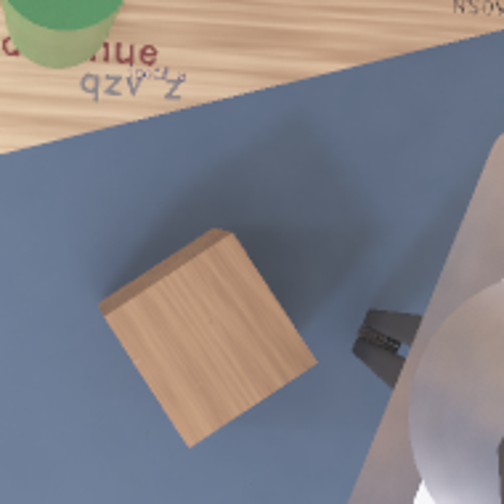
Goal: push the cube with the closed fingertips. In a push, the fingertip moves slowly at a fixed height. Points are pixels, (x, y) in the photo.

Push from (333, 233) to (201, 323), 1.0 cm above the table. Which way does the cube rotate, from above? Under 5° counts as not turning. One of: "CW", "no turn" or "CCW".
no turn
